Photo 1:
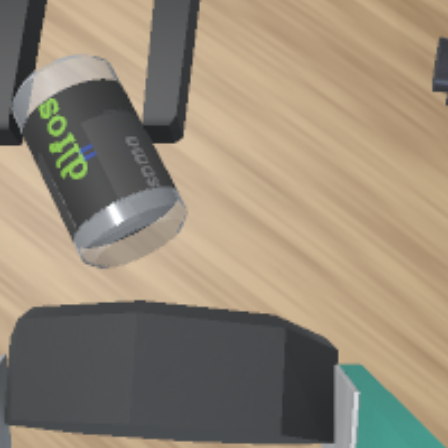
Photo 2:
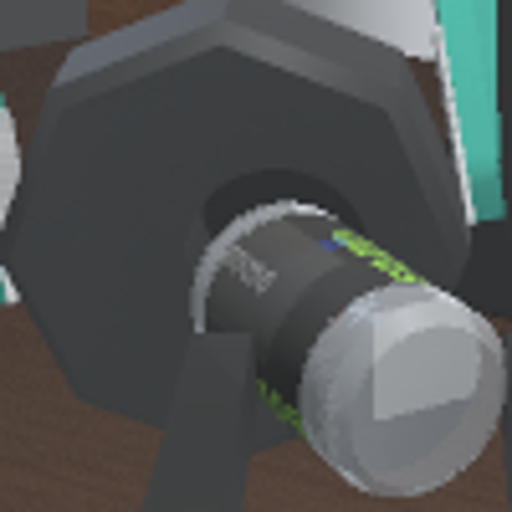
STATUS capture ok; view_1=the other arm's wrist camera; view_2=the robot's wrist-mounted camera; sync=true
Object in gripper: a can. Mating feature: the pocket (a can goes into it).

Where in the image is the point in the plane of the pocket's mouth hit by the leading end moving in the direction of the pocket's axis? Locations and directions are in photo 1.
[133, 326]

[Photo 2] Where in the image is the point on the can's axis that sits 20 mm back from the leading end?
[342, 342]

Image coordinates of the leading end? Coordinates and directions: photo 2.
[269, 285]

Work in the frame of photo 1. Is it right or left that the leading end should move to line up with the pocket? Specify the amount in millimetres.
0.7 mm right

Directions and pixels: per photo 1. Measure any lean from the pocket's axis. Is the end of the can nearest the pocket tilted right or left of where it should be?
right

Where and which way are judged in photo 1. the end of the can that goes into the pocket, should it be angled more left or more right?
left

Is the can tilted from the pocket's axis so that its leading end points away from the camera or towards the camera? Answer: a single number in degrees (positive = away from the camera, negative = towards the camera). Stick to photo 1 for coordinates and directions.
-4

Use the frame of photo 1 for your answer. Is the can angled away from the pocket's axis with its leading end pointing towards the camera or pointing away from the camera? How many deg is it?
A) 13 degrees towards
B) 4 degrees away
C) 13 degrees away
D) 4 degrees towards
D

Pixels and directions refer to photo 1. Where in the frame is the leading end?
[139, 244]

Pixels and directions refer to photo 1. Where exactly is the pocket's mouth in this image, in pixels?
[136, 329]

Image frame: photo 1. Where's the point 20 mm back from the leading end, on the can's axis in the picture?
[97, 160]

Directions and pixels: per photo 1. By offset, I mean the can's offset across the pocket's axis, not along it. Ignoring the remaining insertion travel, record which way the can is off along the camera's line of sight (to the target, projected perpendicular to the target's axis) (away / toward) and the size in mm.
Toward, 2.9 mm

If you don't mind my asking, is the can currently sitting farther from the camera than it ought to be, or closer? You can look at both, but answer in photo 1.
closer

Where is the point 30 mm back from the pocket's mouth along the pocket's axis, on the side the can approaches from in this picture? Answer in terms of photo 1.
[147, 183]

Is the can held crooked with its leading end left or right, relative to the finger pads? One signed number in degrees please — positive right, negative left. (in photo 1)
29

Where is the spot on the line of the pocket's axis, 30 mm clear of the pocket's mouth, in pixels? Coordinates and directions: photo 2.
[262, 355]

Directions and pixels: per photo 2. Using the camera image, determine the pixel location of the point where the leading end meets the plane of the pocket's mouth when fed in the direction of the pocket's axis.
[278, 234]

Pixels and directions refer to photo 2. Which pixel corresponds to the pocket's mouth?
[278, 254]
